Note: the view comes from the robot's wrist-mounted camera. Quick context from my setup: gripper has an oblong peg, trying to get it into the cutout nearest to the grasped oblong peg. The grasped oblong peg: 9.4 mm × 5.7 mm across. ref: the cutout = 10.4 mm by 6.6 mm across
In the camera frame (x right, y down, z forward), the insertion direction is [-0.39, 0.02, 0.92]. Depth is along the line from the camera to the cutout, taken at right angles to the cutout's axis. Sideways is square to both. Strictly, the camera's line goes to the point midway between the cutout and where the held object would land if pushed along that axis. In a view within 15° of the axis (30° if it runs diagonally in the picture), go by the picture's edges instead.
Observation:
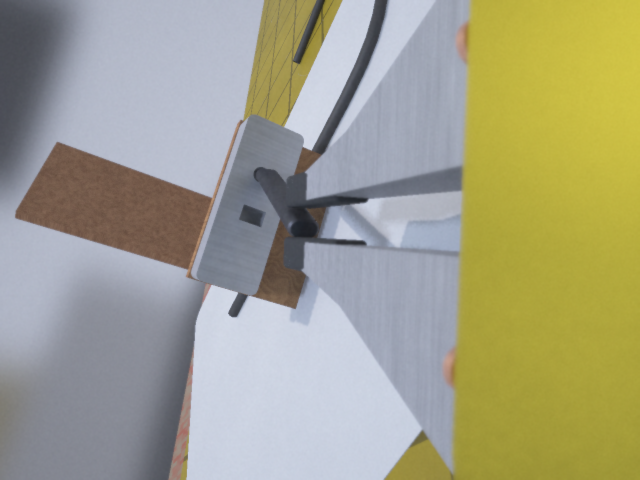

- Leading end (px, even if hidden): (267, 175)
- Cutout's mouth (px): (265, 176)
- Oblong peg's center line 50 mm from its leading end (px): (292, 213)
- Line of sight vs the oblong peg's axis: 17°
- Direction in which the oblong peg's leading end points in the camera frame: [-0.27, -0.36, 0.89]
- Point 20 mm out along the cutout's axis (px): (280, 168)
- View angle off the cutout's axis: 19°
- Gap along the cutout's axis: 2.3 mm
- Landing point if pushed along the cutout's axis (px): (265, 176)
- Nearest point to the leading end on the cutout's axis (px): (267, 175)
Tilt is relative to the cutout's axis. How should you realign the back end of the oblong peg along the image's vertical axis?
Tilt it up
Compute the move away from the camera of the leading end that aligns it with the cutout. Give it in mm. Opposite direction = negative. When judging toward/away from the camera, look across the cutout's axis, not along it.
-0.1
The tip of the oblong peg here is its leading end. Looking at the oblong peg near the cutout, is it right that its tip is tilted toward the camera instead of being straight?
No
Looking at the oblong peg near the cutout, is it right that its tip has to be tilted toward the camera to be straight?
Yes
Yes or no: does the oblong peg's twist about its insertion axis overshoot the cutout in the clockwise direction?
No
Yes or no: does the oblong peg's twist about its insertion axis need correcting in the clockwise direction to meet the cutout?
Yes
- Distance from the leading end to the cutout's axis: 0.1 mm
